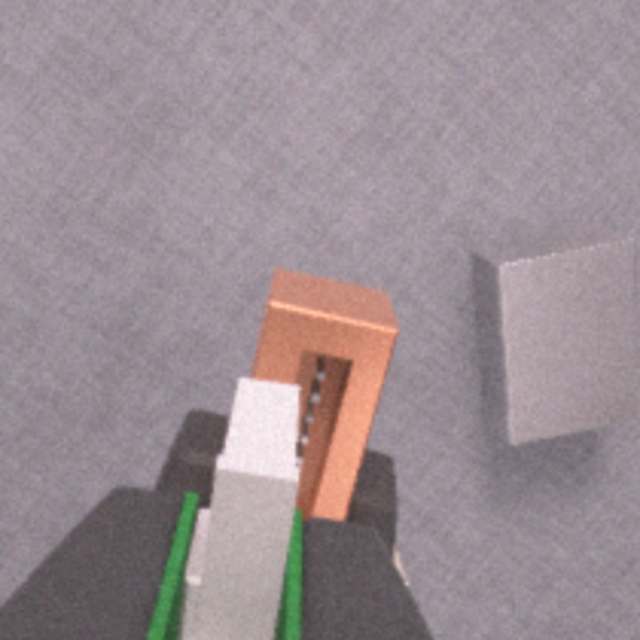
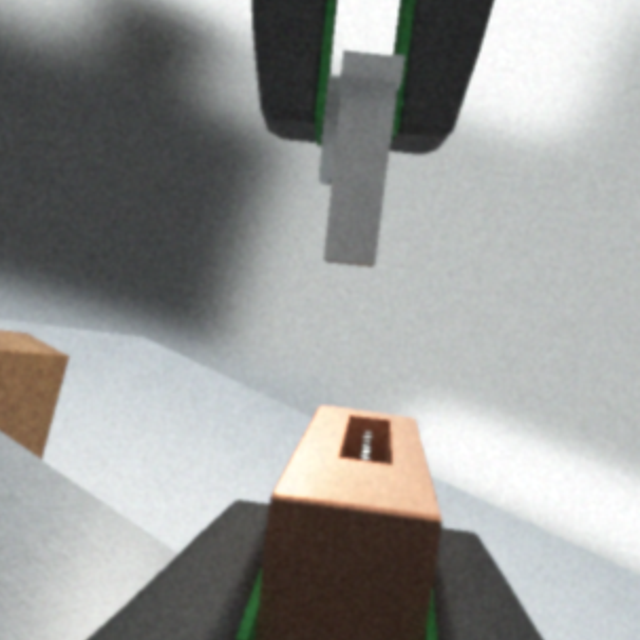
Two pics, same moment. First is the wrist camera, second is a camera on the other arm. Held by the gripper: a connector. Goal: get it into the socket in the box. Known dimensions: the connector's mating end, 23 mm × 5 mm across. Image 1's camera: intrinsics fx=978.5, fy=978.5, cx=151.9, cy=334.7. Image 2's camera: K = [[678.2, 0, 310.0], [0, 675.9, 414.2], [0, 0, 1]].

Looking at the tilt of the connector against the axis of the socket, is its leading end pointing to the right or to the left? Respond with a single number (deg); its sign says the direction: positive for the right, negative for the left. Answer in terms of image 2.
0

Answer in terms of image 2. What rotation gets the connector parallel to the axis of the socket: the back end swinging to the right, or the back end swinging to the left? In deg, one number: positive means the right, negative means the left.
0

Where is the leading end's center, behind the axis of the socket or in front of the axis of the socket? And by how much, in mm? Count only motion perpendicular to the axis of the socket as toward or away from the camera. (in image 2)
Behind, 3.0 mm

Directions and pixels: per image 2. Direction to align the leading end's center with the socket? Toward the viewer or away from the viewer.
Toward

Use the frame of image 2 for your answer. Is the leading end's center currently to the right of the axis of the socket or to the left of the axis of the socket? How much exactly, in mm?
Left, 4.8 mm

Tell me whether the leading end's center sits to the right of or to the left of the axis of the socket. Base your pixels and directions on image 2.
Left

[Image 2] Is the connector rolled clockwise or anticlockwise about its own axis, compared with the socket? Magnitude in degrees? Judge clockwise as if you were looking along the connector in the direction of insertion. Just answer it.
Anticlockwise, 5°

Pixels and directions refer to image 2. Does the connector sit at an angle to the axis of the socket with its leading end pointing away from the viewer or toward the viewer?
Away

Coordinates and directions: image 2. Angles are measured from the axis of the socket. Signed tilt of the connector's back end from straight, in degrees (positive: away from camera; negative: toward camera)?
-3°
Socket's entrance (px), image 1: [301, 456]
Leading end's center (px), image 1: [252, 500]
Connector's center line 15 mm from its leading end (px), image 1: [238, 600]
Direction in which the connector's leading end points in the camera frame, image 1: [0.16, -0.33, 0.93]
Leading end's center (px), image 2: [345, 263]
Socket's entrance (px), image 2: [367, 436]
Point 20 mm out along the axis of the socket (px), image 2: [391, 255]
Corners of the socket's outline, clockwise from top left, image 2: [349, 414], [390, 419], [393, 465], [337, 458]
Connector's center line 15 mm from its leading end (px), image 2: [361, 120]
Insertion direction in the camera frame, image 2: [-0.11, 0.98, 0.19]
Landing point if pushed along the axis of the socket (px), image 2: [326, 425]
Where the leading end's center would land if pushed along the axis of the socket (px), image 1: [262, 421]

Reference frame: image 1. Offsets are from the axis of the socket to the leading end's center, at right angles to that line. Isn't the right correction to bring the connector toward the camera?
No
